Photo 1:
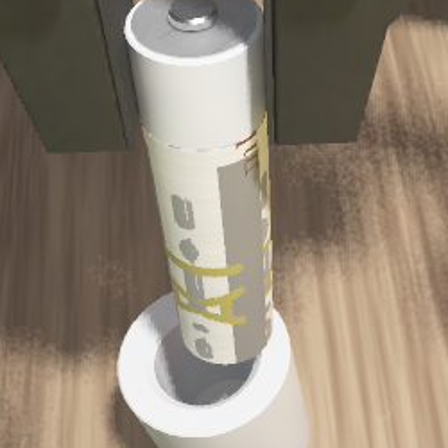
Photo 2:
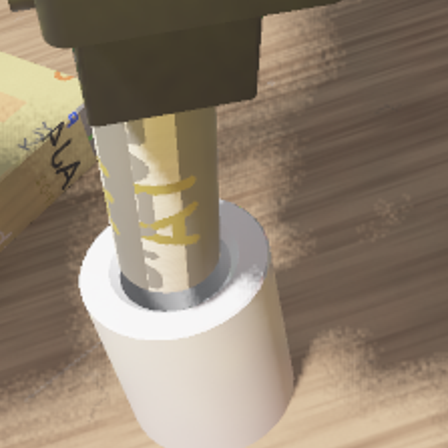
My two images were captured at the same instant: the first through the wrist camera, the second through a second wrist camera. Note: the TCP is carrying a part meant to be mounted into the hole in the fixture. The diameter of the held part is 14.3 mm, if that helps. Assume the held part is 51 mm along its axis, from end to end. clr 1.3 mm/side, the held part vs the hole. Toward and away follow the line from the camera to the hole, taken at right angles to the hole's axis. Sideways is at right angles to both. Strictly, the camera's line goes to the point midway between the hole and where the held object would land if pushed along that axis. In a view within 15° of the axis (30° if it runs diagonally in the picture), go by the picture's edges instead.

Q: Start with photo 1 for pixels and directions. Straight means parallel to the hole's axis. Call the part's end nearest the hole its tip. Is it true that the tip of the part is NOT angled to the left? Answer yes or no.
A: no
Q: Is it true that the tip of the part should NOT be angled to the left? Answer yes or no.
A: yes
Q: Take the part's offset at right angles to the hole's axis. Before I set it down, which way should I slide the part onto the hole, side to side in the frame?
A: Left
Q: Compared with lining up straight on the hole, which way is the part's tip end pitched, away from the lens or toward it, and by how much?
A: Toward the lens, 5°
